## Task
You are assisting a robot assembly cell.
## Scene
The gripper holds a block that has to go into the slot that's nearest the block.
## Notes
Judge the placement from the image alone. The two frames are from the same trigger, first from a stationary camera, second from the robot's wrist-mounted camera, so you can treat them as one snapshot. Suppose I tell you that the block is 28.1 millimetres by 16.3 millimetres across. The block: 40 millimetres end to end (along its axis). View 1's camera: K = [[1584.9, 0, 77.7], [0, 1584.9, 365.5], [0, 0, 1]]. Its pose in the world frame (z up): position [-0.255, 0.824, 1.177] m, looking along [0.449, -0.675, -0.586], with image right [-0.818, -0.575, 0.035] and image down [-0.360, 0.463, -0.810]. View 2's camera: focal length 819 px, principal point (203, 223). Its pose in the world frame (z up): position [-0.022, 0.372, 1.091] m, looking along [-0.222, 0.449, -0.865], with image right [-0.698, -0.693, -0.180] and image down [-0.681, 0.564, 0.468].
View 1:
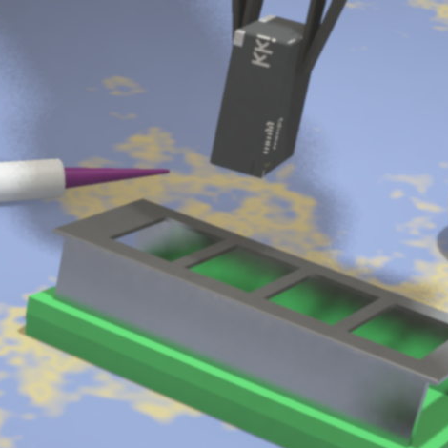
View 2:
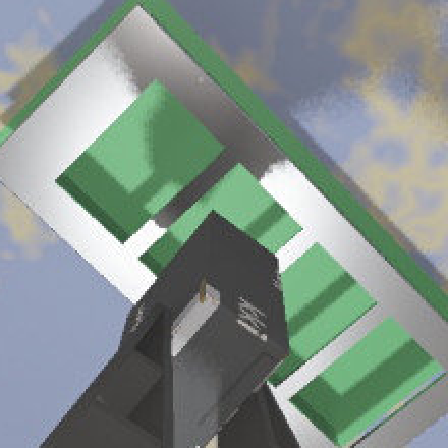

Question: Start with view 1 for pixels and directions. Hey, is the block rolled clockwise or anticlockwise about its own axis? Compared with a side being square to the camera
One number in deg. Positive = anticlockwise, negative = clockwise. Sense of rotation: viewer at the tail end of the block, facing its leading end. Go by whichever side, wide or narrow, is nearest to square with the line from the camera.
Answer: -16
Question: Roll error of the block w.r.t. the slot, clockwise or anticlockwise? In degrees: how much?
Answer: Anticlockwise, 9 degrees
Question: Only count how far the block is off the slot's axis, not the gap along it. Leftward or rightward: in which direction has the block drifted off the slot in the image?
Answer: Leftward
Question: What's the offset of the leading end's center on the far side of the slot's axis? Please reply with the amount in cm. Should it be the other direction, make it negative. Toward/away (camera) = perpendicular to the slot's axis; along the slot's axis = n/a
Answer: 0.17
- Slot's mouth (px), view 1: (243, 267)
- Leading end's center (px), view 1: (251, 160)
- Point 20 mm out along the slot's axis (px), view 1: (257, 205)
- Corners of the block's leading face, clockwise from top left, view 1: (211, 164), (243, 143), (290, 156), (260, 178)
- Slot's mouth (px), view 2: (219, 243)
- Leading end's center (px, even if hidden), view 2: (202, 283)
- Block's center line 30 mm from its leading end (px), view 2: (195, 358)
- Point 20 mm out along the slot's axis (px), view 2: (220, 275)
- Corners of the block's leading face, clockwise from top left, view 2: (213, 211), (274, 256), (192, 351), (132, 310)
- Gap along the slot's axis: 3.24 cm
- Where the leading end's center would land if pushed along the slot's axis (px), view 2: (204, 230)
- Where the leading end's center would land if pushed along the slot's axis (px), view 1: (228, 262)
